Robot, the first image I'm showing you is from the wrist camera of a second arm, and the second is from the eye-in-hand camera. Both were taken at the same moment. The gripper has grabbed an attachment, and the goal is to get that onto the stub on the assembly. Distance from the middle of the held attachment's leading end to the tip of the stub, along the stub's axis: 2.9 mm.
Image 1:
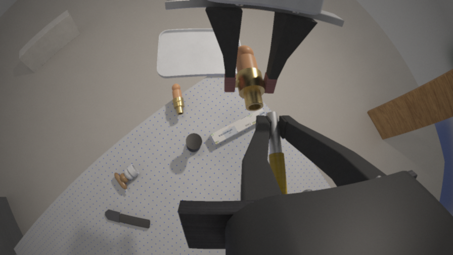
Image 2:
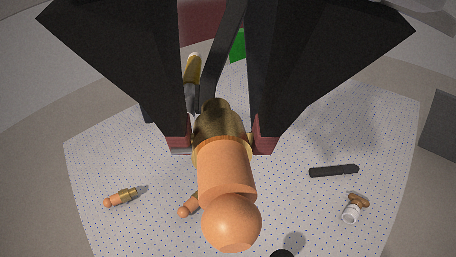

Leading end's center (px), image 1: [254, 107]
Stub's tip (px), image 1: [271, 113]
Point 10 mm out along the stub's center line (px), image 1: [270, 103]
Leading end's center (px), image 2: [215, 109]
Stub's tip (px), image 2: [184, 119]
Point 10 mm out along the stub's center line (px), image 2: [183, 131]
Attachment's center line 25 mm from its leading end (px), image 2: [220, 144]
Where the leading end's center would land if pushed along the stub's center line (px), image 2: [215, 106]
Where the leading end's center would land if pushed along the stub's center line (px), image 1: [255, 110]

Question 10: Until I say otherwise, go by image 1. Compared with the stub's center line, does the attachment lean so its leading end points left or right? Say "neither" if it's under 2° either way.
Right

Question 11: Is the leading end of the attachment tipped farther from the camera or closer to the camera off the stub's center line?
Closer

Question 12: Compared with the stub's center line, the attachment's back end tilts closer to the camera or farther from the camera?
Farther

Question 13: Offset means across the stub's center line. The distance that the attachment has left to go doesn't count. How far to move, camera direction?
12 mm away from the camera.

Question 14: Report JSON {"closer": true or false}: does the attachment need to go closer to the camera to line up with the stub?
{"closer": false}

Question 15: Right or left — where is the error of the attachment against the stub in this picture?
Left

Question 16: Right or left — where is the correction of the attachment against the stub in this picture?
Right
